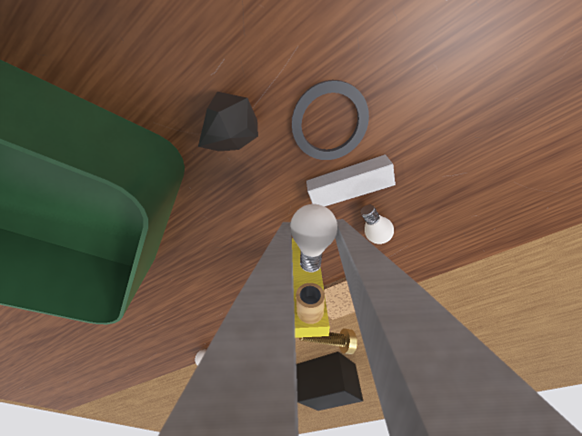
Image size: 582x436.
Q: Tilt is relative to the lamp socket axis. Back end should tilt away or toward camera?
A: toward
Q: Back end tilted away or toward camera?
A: away
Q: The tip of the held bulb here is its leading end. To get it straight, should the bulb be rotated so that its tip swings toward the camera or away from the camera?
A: Away from the camera
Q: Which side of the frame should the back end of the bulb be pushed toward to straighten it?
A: Left
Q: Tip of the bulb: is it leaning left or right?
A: Left.
